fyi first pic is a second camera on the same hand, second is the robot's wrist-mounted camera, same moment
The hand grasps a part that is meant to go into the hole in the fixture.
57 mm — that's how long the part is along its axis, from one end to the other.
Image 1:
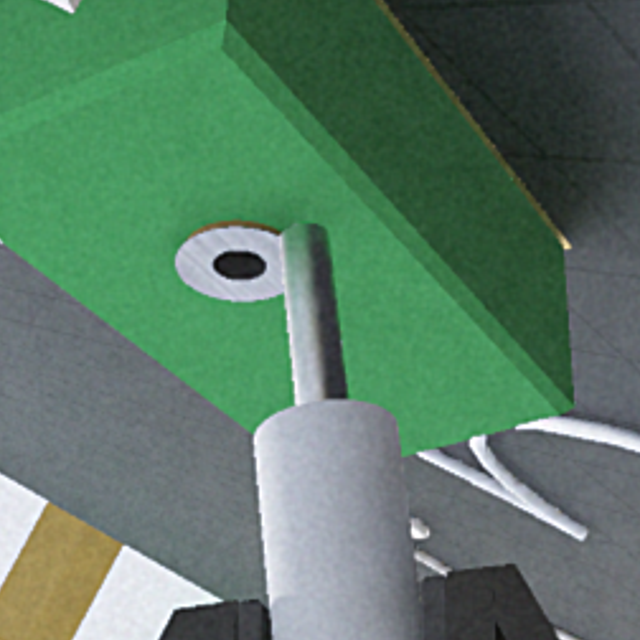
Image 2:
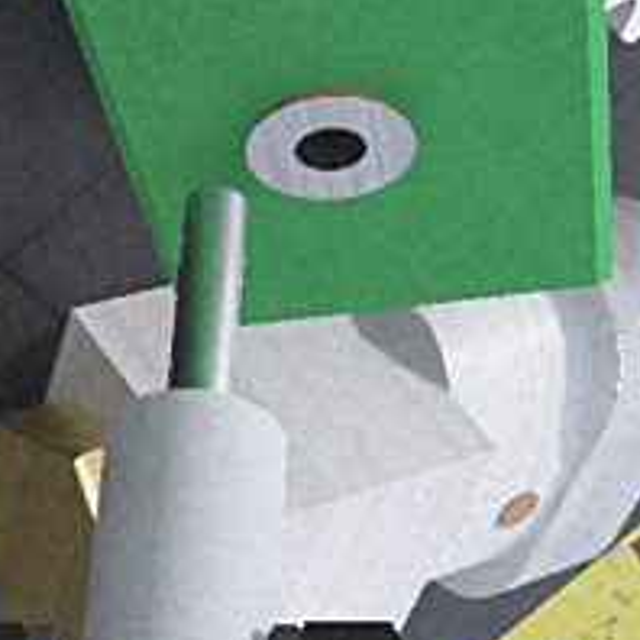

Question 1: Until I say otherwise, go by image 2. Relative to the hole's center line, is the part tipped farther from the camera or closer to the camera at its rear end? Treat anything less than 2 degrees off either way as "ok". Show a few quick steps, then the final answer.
Tip at [216, 198]
30 mm back along its center line: [180, 619]
If it were straight, that would be at [225, 634]
The difference has a component of 14.2 px closer to the camera
At about 6.96 px/mm, that's 14.2 / 6.96 = 2.0 mm
Its rear end leans asin(2.0 / 30) = 4° that way, so its tip points farther from the camera
Answer: closer
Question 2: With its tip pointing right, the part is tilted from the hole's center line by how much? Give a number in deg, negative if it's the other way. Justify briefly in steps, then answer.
Tip at [216, 198]
30 mm back along its center line: [180, 619]
If it were straight, that would be at [225, 634]
The difference has a component of 43.1 px left
At about 17.53 px/mm, that's 43.1 / 17.53 = 2.5 mm
Its rear end leans asin(2.5 / 30) = 5° that way, so its tip points right
Answer: 5
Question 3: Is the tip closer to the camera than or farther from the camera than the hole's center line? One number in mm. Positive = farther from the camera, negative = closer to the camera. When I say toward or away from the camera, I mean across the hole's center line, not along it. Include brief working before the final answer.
Image 2: tip at [216, 198], hole at [331, 149]
Image 1: tip at [303, 231], hole at [239, 265]
Let g be the gap along the axis, d the offset away from image 2's camera, and s the offset to the right in image 2
s ≈ -7.2 mm
In image 2 it looks 2.6 mm out along the axis: 0.81 g + 0.59 d + 0.02 s = 2.6
In image 1 it looks -2.8 mm out along the axis: 0.82 g - 0.51 d + 0.25 s = -2.8
Solving: g = 0.9 mm, d = 3.4 mm
Answer: 3.4
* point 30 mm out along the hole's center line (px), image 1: [229, 600]
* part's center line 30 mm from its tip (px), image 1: [343, 582]
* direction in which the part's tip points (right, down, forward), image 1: [-0.11, -0.92, 0.38]
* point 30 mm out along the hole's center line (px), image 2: [351, 591]
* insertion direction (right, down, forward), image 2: [-0.01, -0.91, 0.41]
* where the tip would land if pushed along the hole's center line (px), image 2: [216, 187]
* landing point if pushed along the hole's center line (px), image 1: [303, 222]
